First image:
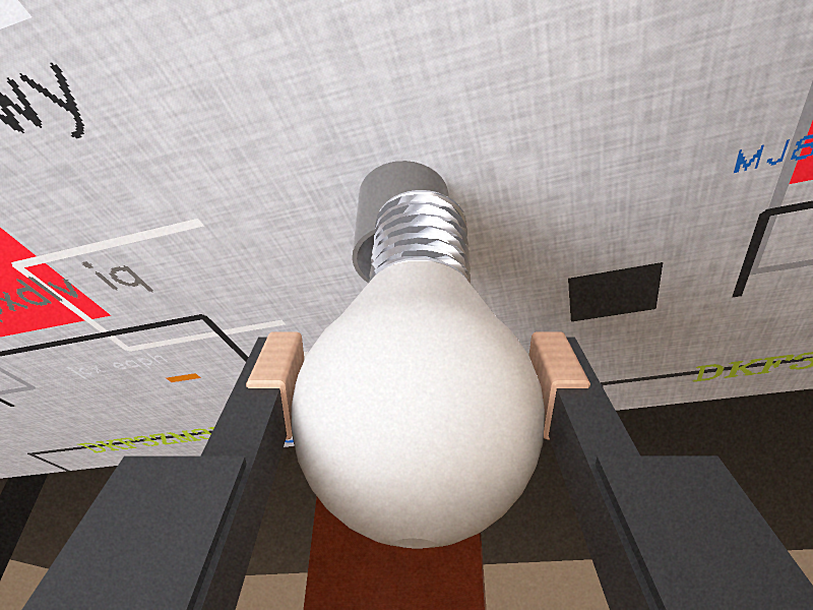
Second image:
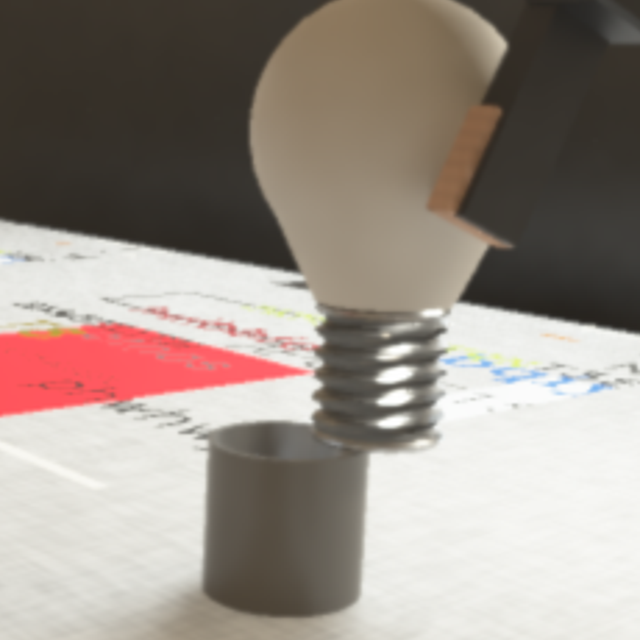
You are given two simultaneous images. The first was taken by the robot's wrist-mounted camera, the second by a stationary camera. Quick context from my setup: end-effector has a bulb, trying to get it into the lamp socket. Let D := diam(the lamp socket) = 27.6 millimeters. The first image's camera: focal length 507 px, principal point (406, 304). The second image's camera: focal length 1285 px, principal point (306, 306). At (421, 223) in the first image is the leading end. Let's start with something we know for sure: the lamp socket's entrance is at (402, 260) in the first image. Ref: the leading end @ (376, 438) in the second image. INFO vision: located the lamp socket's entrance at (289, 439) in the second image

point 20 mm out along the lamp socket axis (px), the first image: (401, 313)
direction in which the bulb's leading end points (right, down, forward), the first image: [0.03, -0.79, 0.61]
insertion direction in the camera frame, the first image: [0.01, -0.79, 0.61]
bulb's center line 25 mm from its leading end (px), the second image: (383, 307)
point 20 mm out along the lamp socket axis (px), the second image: (294, 334)
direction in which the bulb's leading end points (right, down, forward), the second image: [-0.04, 0.99, 0.13]
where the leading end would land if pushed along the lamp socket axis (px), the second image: (376, 440)
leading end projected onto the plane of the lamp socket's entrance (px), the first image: (421, 222)

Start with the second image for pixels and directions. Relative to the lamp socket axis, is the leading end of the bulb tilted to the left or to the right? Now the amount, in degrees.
1° right

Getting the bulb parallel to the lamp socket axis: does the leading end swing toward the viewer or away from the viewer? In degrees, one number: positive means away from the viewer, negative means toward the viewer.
1

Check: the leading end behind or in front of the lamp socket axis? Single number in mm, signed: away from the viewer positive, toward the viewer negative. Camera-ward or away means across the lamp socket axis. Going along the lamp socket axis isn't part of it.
3

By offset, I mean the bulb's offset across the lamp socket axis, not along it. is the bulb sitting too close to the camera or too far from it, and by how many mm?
too far from the camera, 3 mm
